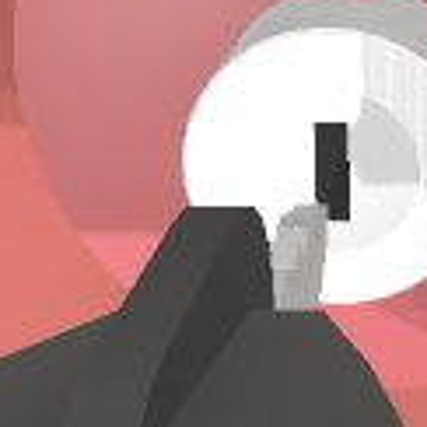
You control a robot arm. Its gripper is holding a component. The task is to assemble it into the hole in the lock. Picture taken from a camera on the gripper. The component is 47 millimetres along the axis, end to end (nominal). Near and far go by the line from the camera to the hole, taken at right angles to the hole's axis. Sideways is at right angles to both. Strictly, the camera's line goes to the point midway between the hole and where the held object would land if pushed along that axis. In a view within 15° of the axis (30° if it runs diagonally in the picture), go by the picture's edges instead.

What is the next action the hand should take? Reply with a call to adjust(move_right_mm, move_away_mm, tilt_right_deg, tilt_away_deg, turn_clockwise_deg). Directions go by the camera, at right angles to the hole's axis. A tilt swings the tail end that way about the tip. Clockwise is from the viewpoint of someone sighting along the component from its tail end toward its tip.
adjust(0.0, 0.1, 0, 0, 1)

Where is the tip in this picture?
[312, 219]

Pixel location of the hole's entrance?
[332, 172]

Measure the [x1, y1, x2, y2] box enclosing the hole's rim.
[313, 121, 350, 221]

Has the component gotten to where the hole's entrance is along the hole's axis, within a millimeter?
no

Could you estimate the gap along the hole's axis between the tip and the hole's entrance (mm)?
8.4 mm

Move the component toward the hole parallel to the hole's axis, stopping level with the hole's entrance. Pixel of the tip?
[332, 170]
